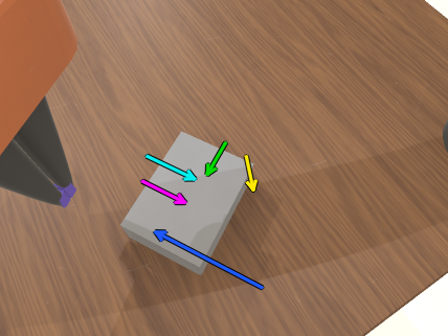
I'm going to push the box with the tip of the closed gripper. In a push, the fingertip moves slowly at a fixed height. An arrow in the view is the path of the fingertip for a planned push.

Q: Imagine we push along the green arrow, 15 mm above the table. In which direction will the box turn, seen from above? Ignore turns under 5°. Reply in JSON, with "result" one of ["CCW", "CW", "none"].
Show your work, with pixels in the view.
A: The push goes from (225, 143) to (207, 173).
In the view, it goes mostly down.
The center of mass is at (190, 201).
The push's line passes through the center of mass.
Pushing down, through the center of mass, slides it with almost no turn.
Answer: {"result": "none"}
